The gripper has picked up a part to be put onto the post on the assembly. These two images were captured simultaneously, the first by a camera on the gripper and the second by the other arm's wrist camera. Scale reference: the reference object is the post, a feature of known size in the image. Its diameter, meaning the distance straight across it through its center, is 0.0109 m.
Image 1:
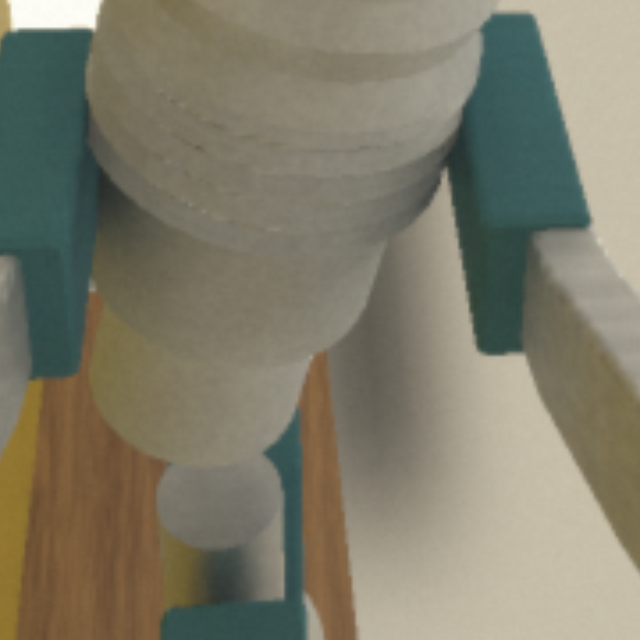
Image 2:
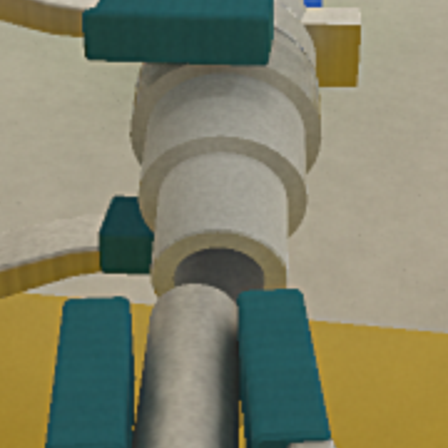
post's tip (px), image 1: [219, 494]
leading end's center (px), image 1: [194, 380]
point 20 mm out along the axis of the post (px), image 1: [209, 334]
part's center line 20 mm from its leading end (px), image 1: [242, 207]
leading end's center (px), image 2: [219, 280]
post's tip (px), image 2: [195, 322]
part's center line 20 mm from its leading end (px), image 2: [224, 177]
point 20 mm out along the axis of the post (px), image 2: [202, 236]
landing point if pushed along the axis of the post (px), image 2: [216, 334]
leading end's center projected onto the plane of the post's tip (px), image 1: [200, 471]
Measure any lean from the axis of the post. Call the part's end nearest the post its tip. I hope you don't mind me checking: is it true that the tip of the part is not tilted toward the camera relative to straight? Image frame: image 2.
Yes
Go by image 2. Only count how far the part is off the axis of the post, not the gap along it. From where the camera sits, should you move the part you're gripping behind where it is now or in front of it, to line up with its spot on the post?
In front
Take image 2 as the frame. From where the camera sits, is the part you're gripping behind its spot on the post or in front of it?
Behind
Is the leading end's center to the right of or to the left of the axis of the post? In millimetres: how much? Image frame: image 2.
3 mm right
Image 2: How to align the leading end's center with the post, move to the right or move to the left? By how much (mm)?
3 mm left
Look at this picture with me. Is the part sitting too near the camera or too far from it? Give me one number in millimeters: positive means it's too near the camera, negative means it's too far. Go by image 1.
-3 mm
